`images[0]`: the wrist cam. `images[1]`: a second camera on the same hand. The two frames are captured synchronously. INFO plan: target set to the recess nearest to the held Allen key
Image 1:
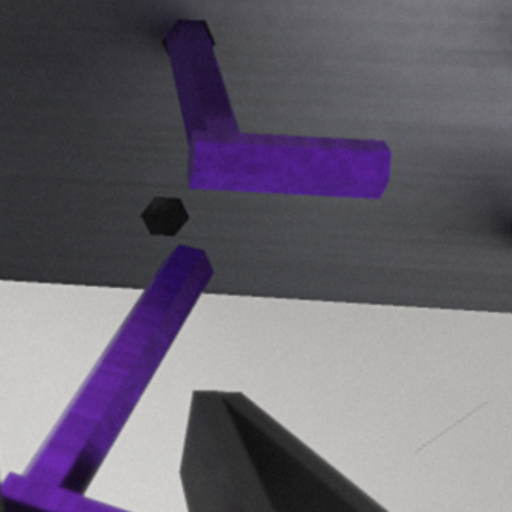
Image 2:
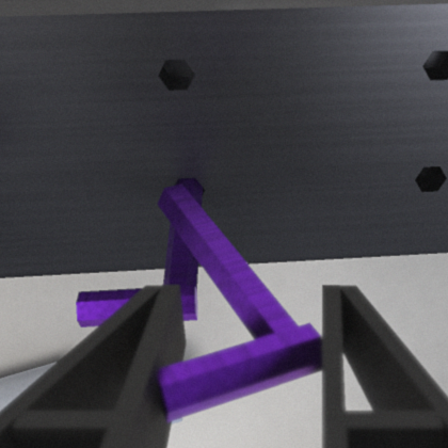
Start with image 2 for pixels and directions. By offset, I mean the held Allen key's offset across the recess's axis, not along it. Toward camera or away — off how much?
6.3 mm away from the camera.

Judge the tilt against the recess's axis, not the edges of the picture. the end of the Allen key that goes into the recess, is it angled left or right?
left

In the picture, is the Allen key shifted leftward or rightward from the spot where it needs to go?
It's shifted rightward.

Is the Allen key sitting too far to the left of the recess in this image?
No

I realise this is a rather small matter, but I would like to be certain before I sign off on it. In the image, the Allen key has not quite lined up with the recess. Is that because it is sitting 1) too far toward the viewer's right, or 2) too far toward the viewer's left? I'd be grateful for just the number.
1

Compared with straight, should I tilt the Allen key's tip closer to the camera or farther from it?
Closer to the camera.

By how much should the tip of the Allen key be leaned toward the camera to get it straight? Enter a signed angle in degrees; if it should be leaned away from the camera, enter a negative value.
7°
